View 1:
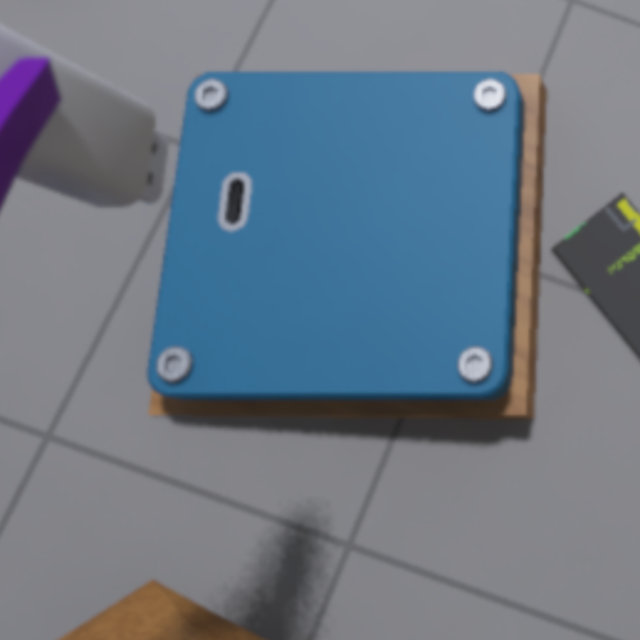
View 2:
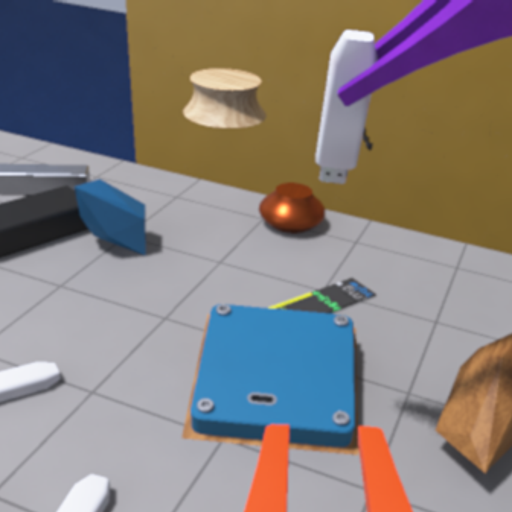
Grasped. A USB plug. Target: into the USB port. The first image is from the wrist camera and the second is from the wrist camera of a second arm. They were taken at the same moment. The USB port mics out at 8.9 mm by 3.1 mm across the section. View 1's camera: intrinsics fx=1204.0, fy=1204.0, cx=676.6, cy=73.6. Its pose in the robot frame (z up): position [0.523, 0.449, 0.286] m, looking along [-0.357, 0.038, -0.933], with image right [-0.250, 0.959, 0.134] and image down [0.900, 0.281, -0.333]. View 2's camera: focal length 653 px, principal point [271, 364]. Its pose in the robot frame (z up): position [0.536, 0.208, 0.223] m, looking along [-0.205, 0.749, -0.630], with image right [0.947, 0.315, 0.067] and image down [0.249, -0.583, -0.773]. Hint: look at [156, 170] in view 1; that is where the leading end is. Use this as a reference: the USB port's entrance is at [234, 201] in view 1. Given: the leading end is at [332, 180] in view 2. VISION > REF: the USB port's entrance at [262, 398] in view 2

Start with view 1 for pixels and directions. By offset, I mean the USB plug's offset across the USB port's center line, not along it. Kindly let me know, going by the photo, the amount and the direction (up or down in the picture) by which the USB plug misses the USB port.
Down, 16 mm
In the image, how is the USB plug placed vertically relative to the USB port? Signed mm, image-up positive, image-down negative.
-16 mm
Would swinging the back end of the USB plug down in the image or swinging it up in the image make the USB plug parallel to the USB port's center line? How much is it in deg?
up, 1°
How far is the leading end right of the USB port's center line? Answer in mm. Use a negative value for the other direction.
21
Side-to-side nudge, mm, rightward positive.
-21 mm
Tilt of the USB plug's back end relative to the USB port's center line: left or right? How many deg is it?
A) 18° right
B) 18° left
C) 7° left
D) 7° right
C
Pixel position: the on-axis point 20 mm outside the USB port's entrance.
[194, 173]
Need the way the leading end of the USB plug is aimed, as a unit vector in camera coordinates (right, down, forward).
[0.12, 0.31, 0.94]
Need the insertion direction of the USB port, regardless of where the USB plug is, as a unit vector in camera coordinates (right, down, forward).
[0.00, 0.34, 0.94]
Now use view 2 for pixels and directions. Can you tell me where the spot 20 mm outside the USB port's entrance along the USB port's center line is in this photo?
[264, 362]
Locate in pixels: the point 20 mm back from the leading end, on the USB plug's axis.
[342, 123]
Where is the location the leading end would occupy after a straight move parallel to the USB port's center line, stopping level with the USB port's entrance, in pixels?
[306, 362]
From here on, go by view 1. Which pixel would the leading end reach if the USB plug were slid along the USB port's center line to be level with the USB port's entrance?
[340, 287]
